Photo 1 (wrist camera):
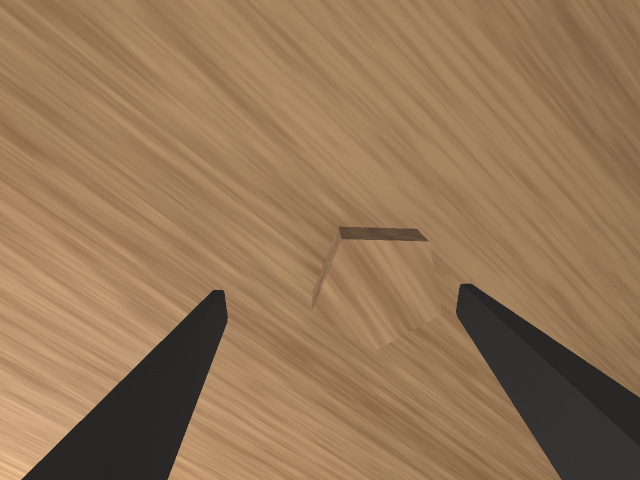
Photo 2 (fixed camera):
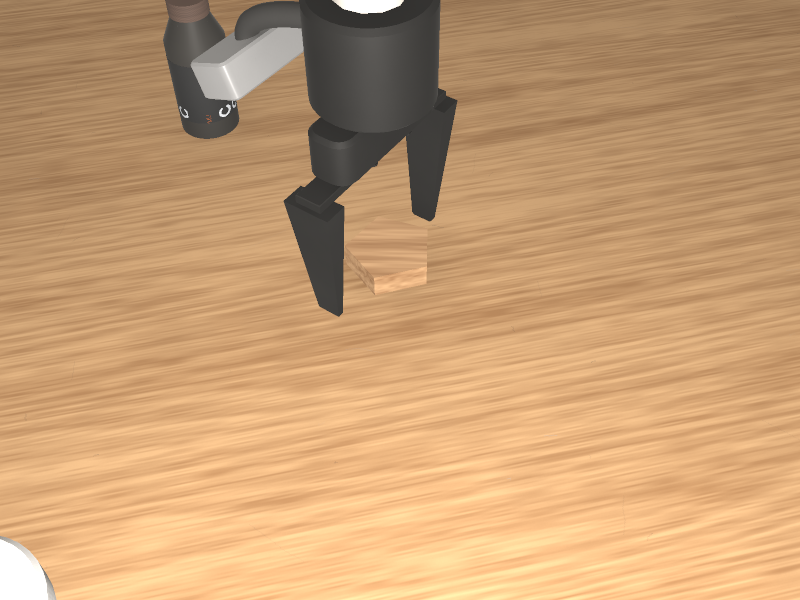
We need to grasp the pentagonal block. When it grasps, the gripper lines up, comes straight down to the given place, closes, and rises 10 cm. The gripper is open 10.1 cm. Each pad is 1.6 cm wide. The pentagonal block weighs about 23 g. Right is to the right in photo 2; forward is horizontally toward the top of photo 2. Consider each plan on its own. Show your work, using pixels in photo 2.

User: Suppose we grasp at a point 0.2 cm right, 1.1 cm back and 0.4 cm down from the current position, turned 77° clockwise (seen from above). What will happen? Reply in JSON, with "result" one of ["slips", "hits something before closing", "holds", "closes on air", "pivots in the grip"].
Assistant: Open fingertips: (312, 258) and (453, 299)
Their height above the table: 1.4 cm
Way in: clear.
The fingers overlap it by 0.3 cm from their tips.
They meet a corner or a slope.
That's too steep for friction to hold.
Answer: {"result": "slips"}

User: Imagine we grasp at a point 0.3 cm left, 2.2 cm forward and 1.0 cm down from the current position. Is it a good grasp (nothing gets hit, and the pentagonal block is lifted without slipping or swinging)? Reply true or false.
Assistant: Open fingertips: (330, 293) and (416, 207)
Their height above the table: 0.8 cm
Way in: clear.
The fingers overlap it by 0.9 cm from their tips.
Width at the pads: 4.9 cm
Once gripped, the pads press on it about 20° from head-on.
Weight: about 23 g
Center of mass: (390, 255), 1.2 cm horizontally from the middle of where it's gripped
The pads can hold that.
Answer: true

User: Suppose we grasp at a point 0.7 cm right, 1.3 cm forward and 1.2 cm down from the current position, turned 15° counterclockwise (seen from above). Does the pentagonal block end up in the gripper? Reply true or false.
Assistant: Open fingertips: (363, 312) and (414, 211)
Their height above the table: 0.6 cm
Way in: clear.
The fingers overlap it by 1.1 cm from their tips.
Width at the pads: 5.5 cm
Once gripped, the pads press on it head-on.
Weight: about 23 g
Center of mass: (390, 255), 0.2 cm horizontally from the middle of where it's gripped
The pads can hold that.
Answer: true

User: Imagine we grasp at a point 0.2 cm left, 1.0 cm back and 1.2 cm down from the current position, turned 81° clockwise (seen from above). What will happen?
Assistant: Open fingertips: (310, 261) and (446, 308)
Their height above the table: 0.6 cm
Way in: clear.
The fingers overlap it by 1.1 cm from their tips.
They meet a corner or a slope.
That's too steep for friction to hold.
Answer: It slips out as the fingers close.

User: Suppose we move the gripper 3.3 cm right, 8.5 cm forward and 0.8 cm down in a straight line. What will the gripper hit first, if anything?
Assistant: Path of the gripper's tip: (379, 261) to (426, 184)
Height above the table: 1.8 cm to 1.0 cm
After 4.1 cm, a finger hits the pentagonal block at (368, 271).
Answer: The pentagonal block
